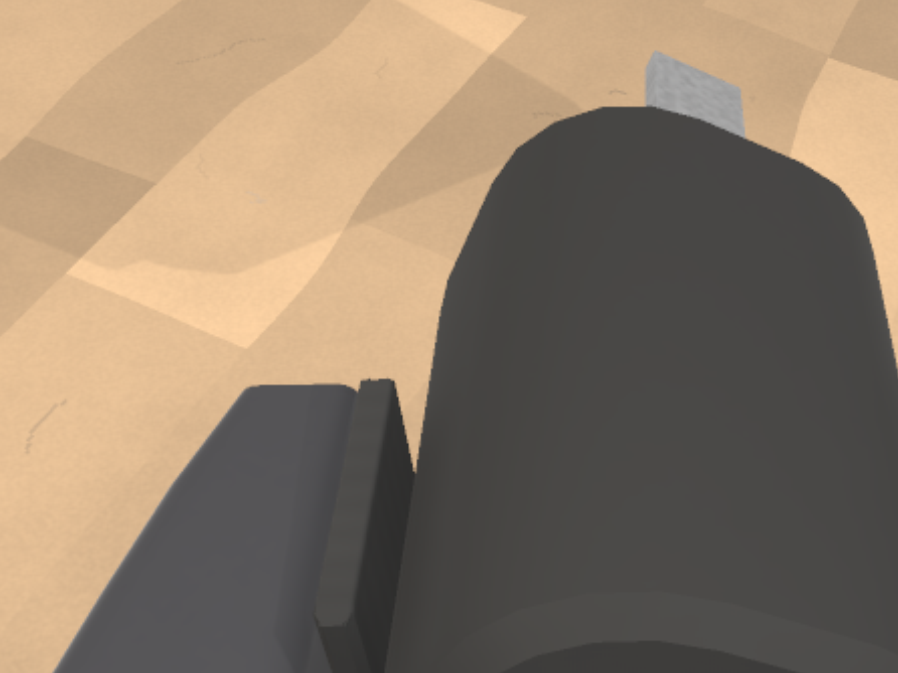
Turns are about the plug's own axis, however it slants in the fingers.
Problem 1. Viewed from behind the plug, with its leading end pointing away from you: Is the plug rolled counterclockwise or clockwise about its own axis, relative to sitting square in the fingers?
clockwise

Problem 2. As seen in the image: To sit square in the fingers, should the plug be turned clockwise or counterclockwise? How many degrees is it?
26.4° counterclockwise
